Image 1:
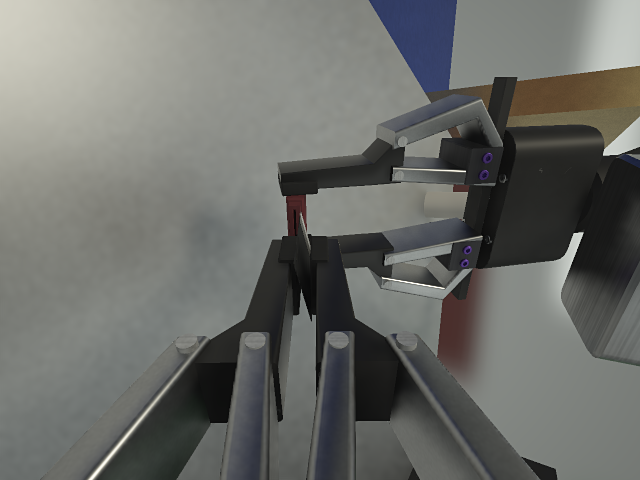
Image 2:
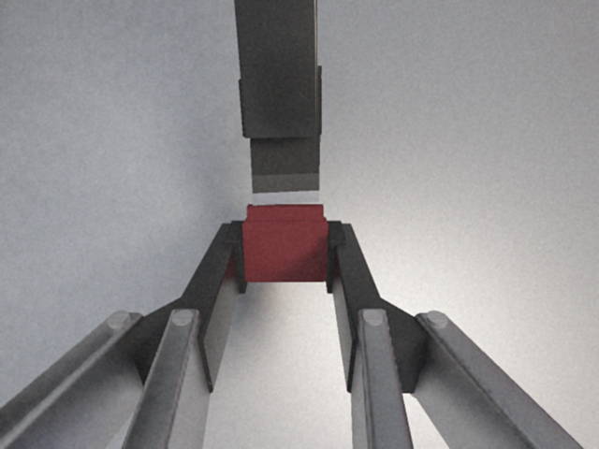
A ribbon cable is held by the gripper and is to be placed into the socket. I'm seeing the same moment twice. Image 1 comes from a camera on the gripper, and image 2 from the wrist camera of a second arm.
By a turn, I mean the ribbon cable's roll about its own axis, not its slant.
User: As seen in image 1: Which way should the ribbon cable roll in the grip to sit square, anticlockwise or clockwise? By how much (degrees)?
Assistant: 12 degrees clockwise
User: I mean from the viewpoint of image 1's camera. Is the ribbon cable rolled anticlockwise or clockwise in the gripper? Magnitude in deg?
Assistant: 12 degrees anticlockwise
